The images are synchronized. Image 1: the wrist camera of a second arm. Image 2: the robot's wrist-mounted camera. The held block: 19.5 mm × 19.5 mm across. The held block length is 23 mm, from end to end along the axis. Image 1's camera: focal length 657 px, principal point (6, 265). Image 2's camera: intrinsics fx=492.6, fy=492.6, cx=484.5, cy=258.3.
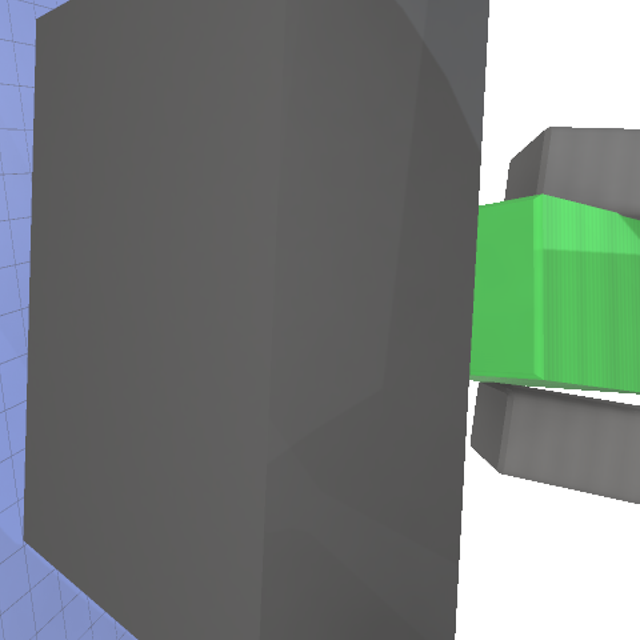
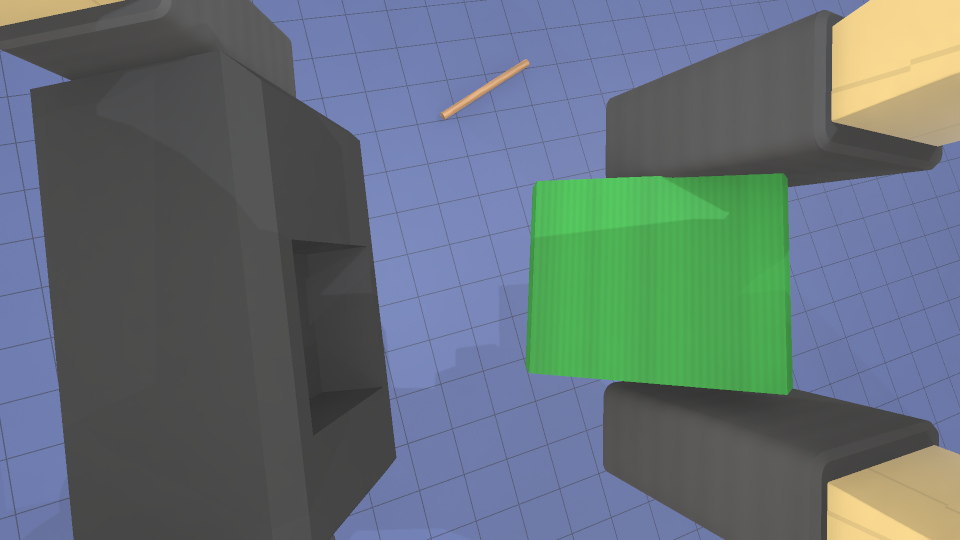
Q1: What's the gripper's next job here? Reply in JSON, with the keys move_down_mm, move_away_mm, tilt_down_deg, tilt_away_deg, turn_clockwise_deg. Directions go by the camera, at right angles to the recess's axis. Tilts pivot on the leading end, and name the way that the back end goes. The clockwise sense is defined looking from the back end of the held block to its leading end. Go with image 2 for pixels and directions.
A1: {"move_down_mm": 2.3, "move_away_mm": -1.6, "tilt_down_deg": -8, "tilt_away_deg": 9, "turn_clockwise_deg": -8}
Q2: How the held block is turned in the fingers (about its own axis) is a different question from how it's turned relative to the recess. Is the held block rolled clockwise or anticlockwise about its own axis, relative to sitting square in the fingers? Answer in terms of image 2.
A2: Clockwise
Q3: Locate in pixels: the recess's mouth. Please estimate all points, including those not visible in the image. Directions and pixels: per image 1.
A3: (317, 318)
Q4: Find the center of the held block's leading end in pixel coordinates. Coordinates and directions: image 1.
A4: (449, 290)
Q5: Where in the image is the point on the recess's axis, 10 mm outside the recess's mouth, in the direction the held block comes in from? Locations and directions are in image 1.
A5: (381, 314)
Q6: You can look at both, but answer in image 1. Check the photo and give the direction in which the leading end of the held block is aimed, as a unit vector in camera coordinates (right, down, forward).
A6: [-0.94, -0.14, -0.31]
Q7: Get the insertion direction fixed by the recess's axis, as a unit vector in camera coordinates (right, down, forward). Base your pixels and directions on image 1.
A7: [-0.89, 0.00, -0.46]
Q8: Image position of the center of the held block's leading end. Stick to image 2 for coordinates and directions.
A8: (546, 283)
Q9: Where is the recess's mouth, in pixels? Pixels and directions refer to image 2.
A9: (344, 324)
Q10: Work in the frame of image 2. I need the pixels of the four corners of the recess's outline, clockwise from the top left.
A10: (291, 239), (367, 246), (383, 386), (313, 435)
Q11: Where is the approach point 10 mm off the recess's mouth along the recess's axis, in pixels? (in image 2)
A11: (422, 316)
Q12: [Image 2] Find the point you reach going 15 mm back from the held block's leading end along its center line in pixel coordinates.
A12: (680, 286)
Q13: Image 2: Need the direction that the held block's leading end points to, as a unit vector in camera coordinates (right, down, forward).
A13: [-0.95, -0.01, 0.32]
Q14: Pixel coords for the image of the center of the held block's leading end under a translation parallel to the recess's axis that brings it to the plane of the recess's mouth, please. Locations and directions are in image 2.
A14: (348, 306)
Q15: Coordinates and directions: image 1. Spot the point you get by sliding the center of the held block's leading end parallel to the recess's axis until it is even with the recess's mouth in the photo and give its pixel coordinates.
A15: (303, 294)
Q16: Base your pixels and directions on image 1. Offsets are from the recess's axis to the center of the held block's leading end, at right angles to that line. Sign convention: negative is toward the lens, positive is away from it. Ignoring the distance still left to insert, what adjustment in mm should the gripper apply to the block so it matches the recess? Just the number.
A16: -1.4
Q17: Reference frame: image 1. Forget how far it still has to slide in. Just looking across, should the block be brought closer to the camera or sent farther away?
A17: closer
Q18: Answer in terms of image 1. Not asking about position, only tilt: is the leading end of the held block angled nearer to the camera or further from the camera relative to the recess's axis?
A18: Further
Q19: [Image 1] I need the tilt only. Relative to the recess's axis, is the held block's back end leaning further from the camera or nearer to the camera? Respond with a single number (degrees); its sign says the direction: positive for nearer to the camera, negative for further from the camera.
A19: 9
